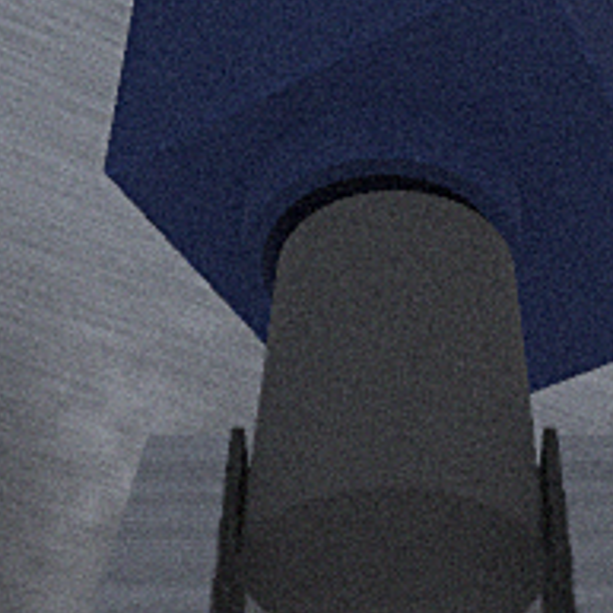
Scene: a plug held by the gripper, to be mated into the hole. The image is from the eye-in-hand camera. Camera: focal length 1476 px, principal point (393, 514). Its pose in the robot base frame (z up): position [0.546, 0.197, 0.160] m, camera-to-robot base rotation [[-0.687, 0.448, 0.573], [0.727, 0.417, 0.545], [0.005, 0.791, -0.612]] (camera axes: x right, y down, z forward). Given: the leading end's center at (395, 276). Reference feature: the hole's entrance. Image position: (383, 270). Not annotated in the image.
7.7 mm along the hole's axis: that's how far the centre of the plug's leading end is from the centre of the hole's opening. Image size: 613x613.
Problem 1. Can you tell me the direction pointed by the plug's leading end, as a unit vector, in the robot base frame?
[-0.07, -0.05, -1.00]
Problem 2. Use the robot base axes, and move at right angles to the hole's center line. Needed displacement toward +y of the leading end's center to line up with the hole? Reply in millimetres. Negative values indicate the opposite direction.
3
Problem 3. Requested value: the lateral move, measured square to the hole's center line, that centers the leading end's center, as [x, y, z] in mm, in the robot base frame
[5.5, 3.4, 0.0]
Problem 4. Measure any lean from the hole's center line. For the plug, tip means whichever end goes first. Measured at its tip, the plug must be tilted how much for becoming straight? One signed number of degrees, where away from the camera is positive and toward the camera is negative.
+5°
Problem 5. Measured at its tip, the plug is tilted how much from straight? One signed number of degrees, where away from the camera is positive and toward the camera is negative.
-5°
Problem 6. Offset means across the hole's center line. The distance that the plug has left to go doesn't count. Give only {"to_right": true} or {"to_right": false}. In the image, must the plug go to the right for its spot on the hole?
{"to_right": false}
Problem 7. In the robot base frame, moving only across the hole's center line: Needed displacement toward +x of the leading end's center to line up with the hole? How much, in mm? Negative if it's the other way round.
5
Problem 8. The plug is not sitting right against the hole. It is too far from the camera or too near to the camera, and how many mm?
Too near to the camera, by 6 mm.
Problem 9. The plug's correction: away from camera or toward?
Away from the camera.
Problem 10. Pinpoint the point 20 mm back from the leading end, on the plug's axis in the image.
(394, 441)
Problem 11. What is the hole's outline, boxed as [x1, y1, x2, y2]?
[261, 175, 504, 355]
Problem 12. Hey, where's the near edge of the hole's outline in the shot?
(382, 174)
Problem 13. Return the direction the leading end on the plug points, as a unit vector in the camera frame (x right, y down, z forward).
[0.01, -0.84, 0.55]
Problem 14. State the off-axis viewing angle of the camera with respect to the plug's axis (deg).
48
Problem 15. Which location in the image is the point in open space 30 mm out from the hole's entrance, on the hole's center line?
(383, 494)
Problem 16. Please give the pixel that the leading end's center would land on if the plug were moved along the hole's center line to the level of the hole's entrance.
(395, 224)
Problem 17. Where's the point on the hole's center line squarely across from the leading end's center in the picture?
(383, 322)
